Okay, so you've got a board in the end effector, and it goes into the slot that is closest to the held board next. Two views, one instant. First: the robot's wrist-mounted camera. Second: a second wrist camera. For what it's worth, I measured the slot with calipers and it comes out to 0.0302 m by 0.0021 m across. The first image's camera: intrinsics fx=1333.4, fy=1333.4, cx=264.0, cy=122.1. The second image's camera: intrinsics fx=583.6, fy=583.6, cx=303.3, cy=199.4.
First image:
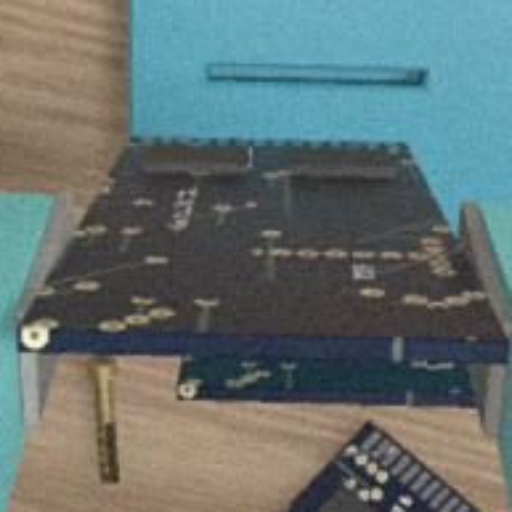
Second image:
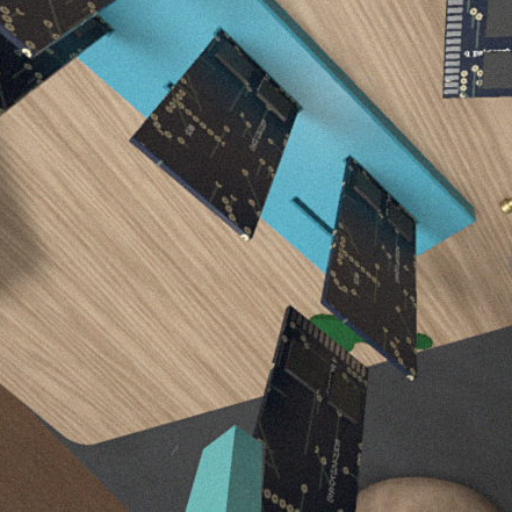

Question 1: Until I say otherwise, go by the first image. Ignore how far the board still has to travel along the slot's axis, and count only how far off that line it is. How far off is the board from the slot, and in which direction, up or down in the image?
1.0 mm down

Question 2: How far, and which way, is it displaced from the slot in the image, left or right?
6.4 mm left

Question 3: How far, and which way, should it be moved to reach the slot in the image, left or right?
6.4 mm right

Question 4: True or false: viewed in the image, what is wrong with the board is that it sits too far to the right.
False
